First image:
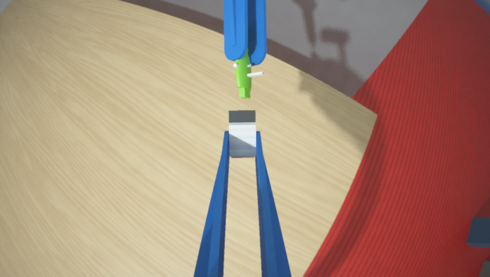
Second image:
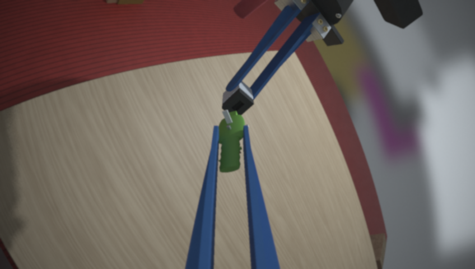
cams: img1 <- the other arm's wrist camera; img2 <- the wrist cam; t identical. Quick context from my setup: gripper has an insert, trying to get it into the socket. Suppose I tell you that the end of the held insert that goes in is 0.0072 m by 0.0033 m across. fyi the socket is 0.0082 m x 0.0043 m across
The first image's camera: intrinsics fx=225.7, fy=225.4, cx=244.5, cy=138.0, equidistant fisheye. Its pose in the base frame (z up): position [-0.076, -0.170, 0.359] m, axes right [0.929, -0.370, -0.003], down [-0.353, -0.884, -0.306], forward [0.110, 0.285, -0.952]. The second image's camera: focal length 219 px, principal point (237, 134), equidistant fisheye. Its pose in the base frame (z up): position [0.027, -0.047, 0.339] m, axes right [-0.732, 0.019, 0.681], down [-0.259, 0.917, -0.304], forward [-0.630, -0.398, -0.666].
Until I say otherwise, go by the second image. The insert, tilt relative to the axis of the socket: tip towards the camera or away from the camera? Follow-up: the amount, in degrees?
Towards, 3.2 degrees
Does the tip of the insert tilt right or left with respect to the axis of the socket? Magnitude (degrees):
Right, 1.4 degrees
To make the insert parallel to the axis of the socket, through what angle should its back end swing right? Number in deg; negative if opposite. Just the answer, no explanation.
1.4
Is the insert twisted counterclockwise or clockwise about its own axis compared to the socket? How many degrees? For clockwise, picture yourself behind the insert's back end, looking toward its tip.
Clockwise, 28.5 degrees
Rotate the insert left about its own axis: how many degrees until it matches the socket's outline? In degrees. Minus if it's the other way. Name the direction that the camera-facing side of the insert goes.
28.5
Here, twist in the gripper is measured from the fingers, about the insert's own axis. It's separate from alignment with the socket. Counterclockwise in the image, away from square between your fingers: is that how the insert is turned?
Yes
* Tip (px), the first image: (245, 97)
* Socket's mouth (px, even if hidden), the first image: (241, 111)
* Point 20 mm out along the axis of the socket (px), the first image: (240, 74)
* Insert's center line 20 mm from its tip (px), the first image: (243, 63)
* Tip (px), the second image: (231, 114)
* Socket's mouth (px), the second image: (237, 106)
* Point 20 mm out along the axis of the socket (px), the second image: (238, 123)
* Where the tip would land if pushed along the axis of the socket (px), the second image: (231, 108)
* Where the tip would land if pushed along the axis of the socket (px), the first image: (245, 111)
